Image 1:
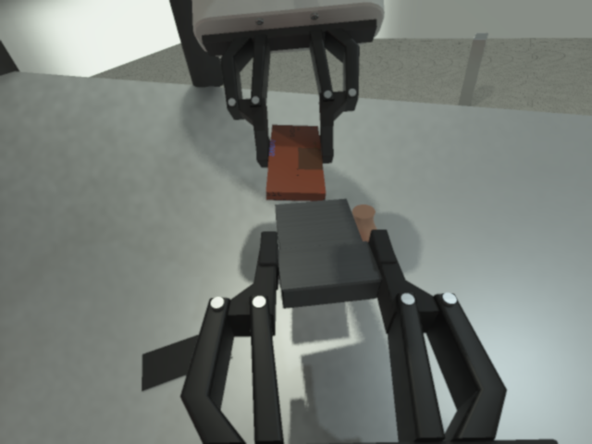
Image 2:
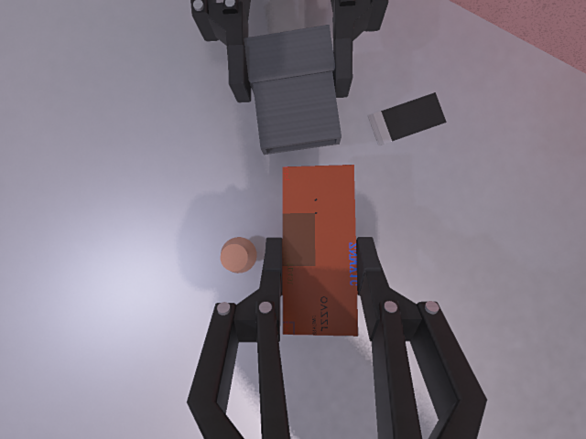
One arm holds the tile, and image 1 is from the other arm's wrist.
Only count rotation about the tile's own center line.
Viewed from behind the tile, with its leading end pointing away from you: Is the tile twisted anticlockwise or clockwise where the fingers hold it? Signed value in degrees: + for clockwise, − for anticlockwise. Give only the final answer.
-6
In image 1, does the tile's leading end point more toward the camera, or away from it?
Toward
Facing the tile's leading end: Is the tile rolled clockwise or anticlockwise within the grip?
Clockwise
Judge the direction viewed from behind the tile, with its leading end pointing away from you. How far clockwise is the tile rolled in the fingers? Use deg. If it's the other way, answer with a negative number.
-6
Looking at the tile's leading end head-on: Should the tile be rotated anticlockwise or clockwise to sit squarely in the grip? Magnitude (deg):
Anticlockwise, 6 deg
